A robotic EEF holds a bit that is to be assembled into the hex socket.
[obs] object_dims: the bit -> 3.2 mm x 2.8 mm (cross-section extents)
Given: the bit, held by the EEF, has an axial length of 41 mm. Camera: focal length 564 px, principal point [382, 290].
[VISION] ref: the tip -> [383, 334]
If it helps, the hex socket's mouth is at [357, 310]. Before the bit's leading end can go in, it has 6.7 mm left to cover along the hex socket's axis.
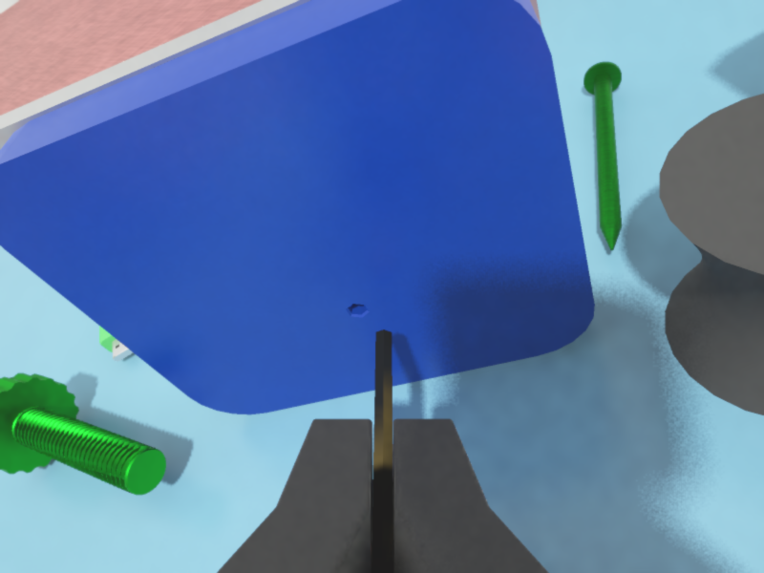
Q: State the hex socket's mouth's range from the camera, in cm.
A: 10.2 cm

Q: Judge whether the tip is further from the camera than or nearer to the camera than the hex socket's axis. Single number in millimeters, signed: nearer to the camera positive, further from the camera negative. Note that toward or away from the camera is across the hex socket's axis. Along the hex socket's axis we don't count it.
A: 2

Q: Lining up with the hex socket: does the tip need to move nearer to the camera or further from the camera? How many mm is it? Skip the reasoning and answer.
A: further, 2 mm

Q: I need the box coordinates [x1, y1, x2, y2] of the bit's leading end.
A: [375, 328, 392, 339]

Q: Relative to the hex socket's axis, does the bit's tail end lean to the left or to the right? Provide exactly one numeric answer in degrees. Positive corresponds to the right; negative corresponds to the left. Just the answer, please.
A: 0

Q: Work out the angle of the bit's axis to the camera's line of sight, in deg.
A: 55 degrees

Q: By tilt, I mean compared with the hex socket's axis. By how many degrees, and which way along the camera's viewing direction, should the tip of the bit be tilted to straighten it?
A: 2° away from the camera

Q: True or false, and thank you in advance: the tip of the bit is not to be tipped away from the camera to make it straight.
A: False

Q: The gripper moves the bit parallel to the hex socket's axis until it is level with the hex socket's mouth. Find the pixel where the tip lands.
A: [383, 303]

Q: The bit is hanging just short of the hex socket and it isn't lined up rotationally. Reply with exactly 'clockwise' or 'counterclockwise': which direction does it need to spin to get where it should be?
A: counterclockwise

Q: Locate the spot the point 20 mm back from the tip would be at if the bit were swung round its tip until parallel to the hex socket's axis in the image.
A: [384, 442]
